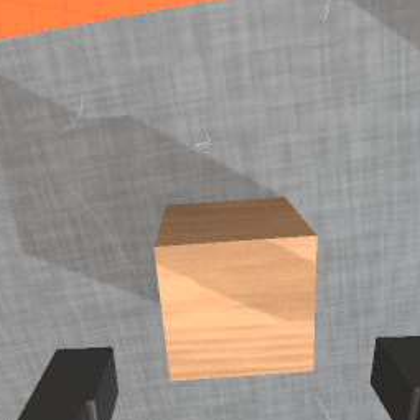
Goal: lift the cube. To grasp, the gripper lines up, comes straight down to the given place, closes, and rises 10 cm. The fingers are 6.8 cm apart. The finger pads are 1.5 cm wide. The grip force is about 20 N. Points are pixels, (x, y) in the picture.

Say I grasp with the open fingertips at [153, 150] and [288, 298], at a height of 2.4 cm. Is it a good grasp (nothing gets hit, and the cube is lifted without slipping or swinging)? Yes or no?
No
